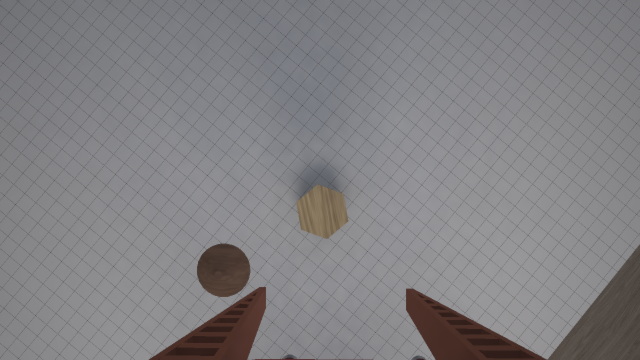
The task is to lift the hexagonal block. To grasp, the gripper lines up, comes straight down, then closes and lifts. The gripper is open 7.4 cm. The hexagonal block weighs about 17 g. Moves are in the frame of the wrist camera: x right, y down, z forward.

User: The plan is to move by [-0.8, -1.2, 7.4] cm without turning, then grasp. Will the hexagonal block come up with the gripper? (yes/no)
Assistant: no

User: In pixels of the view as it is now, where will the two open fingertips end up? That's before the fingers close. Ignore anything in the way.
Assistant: [274, 243] and [367, 244]
